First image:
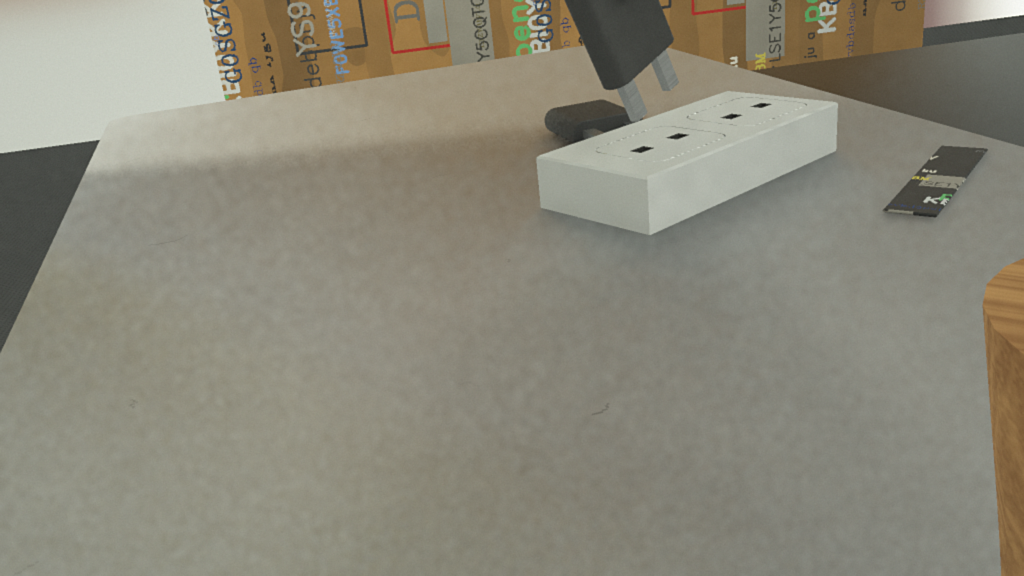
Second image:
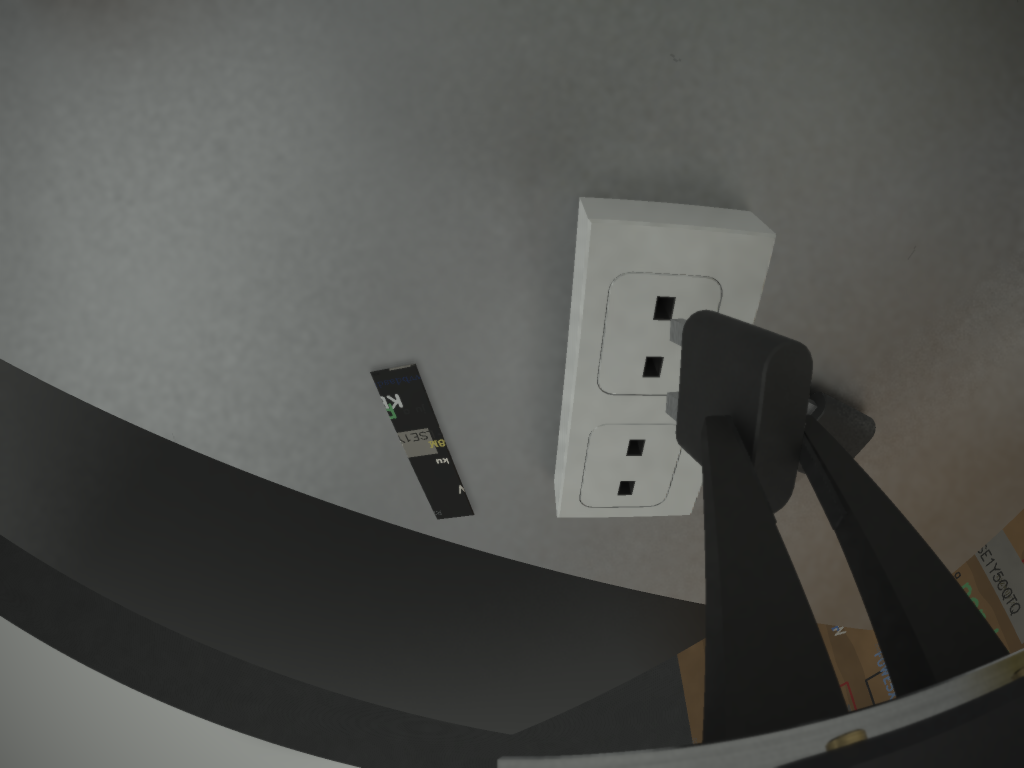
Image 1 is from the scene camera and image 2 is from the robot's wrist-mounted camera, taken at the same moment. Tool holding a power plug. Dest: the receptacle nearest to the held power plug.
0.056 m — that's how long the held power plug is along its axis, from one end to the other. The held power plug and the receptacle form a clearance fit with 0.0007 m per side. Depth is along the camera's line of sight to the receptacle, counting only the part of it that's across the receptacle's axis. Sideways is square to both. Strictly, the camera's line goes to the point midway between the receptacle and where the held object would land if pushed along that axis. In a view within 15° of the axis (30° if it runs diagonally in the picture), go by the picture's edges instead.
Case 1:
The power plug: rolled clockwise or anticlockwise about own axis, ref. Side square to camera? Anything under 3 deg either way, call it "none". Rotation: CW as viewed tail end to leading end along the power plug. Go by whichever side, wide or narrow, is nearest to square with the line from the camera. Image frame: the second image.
anticlockwise

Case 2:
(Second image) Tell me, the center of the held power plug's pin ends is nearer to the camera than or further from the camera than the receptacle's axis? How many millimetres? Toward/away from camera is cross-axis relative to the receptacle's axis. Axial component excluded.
0 mm

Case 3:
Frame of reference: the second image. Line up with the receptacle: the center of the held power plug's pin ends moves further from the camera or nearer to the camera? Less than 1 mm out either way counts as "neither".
neither

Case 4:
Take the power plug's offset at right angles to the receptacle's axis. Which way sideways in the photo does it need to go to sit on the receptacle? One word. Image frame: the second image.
left

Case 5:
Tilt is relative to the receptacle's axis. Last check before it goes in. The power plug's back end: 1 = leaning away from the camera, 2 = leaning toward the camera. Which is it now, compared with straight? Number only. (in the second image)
2

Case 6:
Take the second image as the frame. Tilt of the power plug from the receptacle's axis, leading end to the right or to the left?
left

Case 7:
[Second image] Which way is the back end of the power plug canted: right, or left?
It's canted right.
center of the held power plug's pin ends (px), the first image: [655, 102]
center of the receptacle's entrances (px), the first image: [660, 142]
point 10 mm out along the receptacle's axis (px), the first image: [659, 118]
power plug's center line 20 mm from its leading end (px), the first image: [636, 57]
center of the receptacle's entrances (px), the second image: [658, 338]
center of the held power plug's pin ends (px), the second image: [673, 366]
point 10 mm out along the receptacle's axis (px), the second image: [665, 356]
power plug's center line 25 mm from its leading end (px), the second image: [713, 390]
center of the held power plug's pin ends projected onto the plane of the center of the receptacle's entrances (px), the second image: [661, 336]
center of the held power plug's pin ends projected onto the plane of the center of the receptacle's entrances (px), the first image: [657, 143]
